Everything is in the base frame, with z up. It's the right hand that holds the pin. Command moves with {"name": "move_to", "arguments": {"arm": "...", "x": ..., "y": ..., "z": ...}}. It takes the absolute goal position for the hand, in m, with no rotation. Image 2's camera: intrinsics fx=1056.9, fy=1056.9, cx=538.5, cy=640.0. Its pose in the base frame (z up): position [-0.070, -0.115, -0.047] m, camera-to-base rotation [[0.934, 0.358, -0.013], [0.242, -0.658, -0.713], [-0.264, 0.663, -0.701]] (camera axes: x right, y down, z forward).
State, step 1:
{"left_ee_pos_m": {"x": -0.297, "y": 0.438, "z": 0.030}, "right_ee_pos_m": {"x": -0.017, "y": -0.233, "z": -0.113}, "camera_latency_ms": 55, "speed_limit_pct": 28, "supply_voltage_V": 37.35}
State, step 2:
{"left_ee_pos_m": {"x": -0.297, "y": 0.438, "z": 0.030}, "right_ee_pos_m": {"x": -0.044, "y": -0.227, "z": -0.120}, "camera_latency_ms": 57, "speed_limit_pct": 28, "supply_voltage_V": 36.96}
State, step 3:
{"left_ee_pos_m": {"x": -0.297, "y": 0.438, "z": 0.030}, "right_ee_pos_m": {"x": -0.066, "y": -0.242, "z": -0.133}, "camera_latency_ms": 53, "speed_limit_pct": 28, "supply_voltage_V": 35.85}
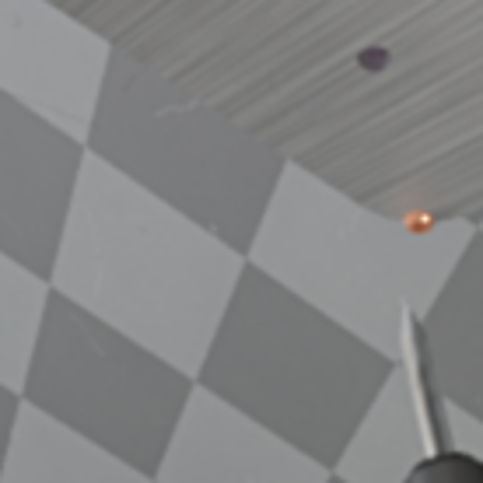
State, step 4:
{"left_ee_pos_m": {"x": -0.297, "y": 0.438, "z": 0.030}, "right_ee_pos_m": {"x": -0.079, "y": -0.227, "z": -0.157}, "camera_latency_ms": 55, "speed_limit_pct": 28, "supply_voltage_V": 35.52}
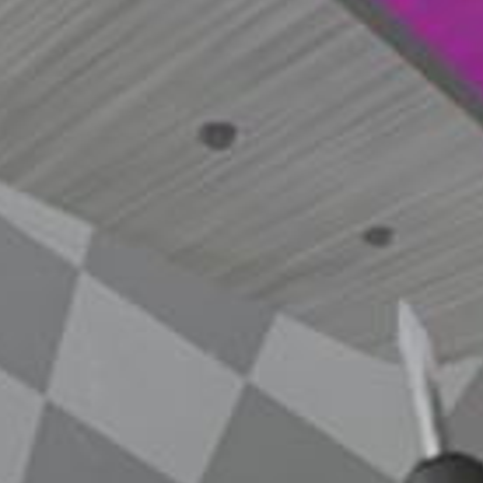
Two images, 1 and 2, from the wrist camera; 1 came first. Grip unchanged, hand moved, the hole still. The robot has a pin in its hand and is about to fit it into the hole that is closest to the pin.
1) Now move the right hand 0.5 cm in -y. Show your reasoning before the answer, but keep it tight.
Now at {"x": -0.079, "y": -0.227, "z": -0.157}
Move by {"x": 0.000, "y": -0.005, "z": 0.000}
x: -0.079 + 0.000 = -0.079
y: -0.227 - 0.005 = -0.232
z: -0.157 + 0.000 = -0.157
Final answer: {"name": "move_to", "arguments": {"arm": "right", "x": -0.079, "y": -0.232, "z": -0.157}}
